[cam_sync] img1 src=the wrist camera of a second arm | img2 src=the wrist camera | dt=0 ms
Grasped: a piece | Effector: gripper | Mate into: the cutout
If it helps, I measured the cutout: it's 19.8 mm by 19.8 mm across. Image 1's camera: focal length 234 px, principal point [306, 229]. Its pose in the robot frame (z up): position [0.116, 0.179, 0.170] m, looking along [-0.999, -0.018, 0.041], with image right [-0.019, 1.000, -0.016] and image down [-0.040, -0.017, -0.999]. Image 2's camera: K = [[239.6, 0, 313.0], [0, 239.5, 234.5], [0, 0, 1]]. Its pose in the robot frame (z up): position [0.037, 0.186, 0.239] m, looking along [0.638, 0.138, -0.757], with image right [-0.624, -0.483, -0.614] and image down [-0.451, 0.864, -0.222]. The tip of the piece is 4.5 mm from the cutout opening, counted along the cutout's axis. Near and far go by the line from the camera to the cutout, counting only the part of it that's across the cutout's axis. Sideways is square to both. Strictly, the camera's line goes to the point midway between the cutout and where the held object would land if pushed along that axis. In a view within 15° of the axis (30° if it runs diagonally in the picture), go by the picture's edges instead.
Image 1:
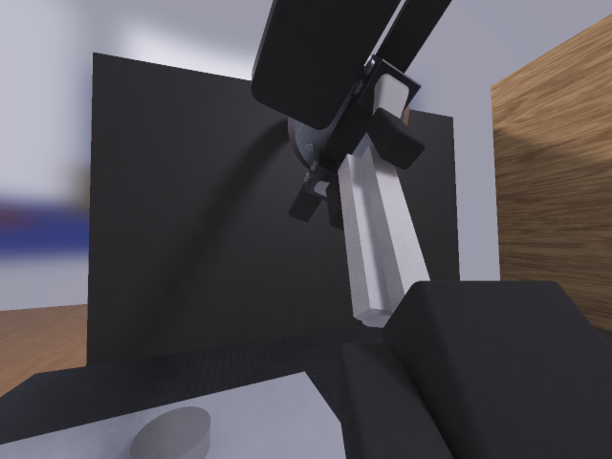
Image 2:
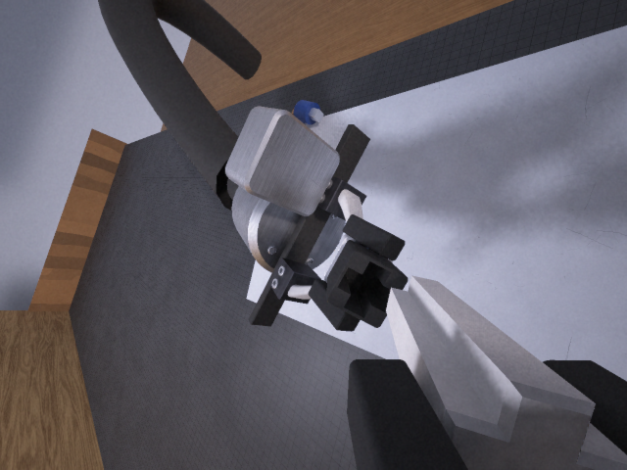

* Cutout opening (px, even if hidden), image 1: [453, 310]
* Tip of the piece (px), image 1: [397, 320]
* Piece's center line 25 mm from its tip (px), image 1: [379, 236]
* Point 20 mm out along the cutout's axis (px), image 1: [418, 231]
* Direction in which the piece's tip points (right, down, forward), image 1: [0.00, 0.83, -0.56]
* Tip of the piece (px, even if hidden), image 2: [417, 305]
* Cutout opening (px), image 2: [366, 290]
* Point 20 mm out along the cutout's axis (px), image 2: [377, 314]
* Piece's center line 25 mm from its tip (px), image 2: [441, 340]
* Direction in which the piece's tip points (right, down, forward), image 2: [0.20, -0.05, 0.98]
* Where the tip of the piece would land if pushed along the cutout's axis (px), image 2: [412, 300]
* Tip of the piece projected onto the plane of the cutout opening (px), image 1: [402, 339]

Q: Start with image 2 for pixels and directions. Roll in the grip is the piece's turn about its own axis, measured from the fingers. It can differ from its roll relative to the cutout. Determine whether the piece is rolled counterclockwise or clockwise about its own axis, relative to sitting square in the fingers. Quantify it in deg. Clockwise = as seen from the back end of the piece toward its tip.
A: 9° clockwise

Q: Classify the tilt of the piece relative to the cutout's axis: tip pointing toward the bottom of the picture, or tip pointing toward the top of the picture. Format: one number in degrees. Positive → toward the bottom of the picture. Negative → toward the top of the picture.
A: +4

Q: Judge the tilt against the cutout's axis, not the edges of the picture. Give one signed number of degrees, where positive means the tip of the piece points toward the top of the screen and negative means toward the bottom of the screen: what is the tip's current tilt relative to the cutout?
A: -4

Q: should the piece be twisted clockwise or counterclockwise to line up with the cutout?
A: clockwise

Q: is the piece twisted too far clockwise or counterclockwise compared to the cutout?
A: counterclockwise

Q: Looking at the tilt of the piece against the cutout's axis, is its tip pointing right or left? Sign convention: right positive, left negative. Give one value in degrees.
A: +8

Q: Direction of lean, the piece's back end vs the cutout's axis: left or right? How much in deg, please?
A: 8° left

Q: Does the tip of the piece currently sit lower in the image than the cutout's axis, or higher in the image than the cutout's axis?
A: Lower

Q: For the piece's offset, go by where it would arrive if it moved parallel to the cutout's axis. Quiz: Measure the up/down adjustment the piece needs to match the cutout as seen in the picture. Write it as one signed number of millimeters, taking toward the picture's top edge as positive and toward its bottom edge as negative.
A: +3.3 mm

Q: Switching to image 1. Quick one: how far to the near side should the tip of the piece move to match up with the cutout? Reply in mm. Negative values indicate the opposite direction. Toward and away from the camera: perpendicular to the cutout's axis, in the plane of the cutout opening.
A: +12.4

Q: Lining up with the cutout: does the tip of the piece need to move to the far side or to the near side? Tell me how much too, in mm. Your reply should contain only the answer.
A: 12.4 mm to the near side

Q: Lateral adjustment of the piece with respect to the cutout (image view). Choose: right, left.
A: Right

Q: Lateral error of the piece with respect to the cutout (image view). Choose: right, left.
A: Left
